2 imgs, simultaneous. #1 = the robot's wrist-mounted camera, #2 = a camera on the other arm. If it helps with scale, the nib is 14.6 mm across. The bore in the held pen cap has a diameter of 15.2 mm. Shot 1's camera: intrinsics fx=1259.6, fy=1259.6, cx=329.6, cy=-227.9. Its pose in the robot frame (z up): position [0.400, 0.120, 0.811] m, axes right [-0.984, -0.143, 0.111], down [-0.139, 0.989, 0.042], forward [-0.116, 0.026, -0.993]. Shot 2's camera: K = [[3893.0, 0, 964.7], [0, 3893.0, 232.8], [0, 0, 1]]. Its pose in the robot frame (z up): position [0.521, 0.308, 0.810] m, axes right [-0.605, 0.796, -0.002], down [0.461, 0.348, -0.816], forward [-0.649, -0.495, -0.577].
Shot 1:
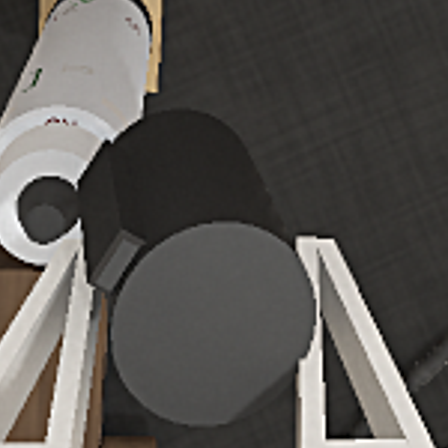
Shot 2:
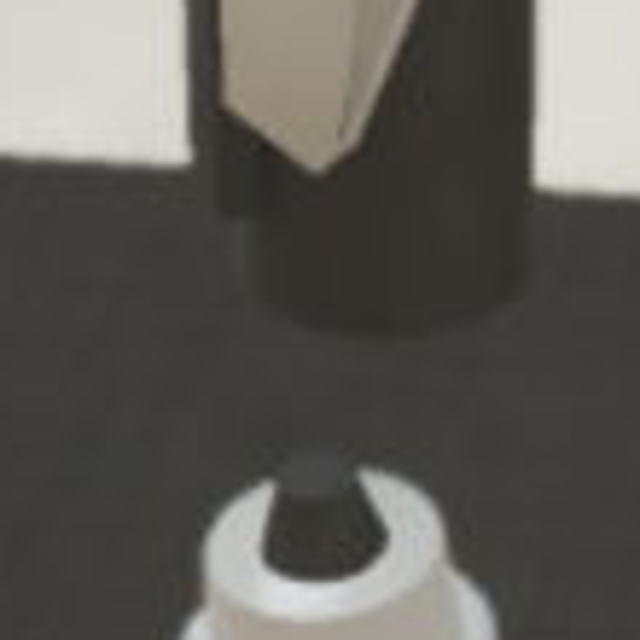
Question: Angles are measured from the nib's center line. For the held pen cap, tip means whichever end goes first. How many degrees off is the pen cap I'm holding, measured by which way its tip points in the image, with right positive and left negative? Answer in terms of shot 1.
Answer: -7°

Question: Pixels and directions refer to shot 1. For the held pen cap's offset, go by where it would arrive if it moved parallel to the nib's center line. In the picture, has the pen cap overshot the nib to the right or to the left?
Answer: It has overshot to the right.

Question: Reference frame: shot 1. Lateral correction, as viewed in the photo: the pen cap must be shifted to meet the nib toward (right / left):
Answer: Left

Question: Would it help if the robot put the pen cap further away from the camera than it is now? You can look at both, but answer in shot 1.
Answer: Yes

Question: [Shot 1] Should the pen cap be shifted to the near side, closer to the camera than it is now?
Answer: No

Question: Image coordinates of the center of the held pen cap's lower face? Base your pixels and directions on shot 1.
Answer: (174, 187)

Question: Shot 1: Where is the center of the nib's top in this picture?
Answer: (44, 224)

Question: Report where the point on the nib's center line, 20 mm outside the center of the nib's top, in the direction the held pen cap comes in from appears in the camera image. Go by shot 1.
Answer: (19, 310)

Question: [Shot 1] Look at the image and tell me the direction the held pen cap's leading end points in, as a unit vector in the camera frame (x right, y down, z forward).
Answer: [-0.23, -0.05, 0.97]

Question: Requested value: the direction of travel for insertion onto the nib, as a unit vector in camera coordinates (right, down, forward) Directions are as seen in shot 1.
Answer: [-0.11, -0.04, 0.99]

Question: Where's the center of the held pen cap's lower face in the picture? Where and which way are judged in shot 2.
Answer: (387, 265)

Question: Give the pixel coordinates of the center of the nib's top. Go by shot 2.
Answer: (315, 474)

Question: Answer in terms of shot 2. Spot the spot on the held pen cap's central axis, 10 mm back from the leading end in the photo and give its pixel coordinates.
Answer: (385, 114)

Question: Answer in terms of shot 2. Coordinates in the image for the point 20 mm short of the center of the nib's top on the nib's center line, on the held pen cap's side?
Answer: (278, 179)

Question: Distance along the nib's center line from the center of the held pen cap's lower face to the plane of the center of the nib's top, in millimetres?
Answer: 4 mm

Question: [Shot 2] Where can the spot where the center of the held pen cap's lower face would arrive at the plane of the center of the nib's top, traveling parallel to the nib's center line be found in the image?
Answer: (392, 317)

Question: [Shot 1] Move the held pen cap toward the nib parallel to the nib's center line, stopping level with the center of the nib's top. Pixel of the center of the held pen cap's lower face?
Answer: (174, 174)

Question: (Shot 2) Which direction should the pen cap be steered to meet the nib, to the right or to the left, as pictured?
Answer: It should be steered to the left.

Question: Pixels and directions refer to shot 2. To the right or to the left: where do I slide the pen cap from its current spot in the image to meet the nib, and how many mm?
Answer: To the left, 5 mm

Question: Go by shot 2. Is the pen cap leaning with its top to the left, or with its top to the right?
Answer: Top to the right

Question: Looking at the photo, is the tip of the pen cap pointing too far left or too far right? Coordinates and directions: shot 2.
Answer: It's pointing too far left.

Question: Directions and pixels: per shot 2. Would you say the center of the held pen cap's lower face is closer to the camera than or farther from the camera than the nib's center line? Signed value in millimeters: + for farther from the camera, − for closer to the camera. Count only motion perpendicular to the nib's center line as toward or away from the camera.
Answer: 14

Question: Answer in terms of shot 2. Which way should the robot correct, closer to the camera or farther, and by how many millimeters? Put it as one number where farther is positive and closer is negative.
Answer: -14 mm
